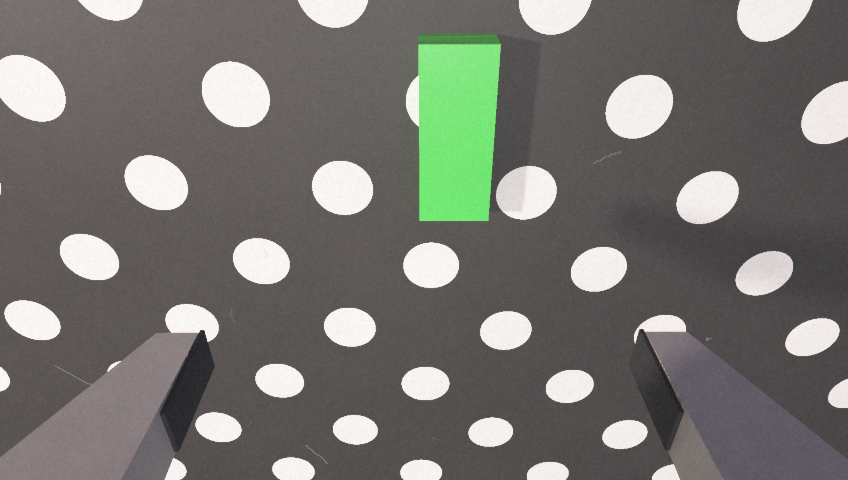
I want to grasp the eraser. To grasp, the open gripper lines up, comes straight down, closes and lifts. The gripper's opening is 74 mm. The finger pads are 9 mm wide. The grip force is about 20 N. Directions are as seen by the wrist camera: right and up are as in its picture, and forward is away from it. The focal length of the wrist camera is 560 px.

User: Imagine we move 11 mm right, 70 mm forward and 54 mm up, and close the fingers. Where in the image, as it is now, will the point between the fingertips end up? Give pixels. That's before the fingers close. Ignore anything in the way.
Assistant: [458, 122]

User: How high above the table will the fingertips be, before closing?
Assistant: 6 mm

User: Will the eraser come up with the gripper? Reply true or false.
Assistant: true
